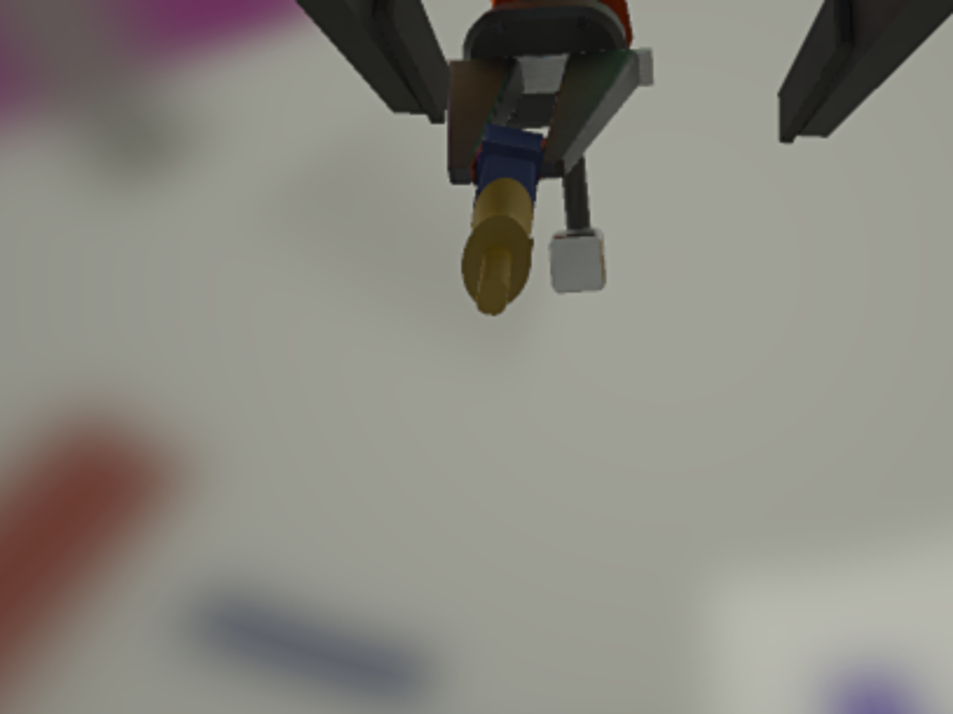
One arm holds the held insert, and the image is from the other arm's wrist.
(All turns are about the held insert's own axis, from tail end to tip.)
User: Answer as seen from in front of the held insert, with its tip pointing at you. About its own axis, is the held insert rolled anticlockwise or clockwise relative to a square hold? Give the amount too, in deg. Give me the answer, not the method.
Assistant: clockwise, 16°
